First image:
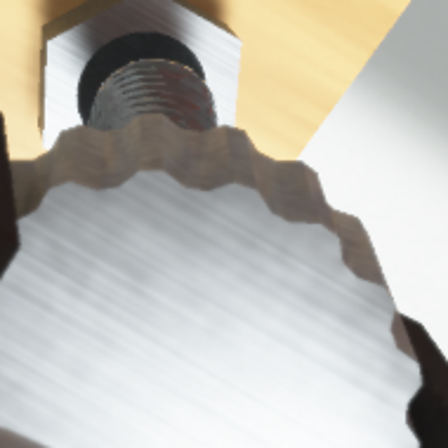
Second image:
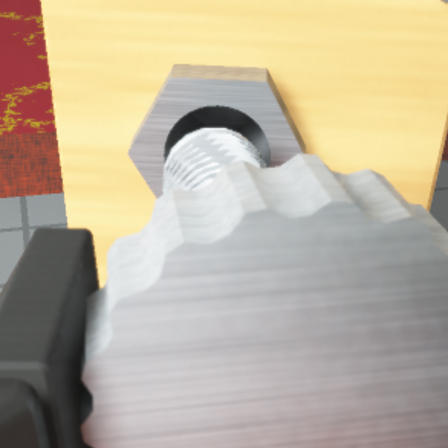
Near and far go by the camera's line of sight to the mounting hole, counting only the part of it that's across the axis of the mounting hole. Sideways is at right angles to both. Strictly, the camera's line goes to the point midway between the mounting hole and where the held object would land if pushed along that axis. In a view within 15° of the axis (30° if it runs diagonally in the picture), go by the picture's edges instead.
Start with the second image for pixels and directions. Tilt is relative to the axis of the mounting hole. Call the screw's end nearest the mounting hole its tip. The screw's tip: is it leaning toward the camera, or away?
away

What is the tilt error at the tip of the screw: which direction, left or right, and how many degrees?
Left, 10°

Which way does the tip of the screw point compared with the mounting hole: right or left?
Left
